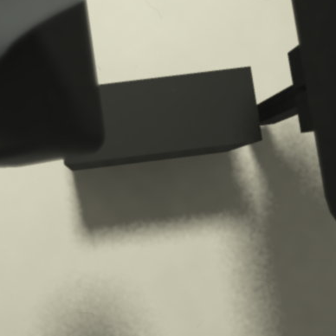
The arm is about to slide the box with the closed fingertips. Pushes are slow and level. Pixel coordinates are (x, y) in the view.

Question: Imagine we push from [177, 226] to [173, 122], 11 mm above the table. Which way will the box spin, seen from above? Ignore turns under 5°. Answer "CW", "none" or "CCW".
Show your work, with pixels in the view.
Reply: In the view, it goes mostly up.
The center of mass is at [151, 124]. Projected to the push's height, it's at [147, 129].
The push's line passes right of the center of mass.
Pushing up, right of the center of mass, turns it counterclockwise.
Answer: CCW
